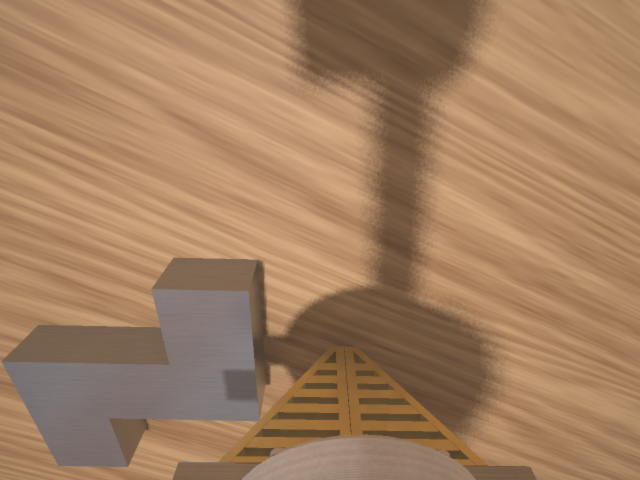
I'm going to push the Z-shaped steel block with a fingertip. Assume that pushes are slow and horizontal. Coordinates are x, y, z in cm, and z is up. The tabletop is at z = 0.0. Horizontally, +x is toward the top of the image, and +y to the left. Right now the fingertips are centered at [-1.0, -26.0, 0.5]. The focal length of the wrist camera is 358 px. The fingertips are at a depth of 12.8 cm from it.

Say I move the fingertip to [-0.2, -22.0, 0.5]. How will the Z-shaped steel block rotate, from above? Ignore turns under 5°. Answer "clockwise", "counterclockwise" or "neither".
counterclockwise

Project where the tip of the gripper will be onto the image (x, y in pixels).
[228, 334]

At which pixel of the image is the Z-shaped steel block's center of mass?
[148, 372]

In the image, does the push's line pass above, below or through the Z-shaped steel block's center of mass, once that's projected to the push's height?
Above it
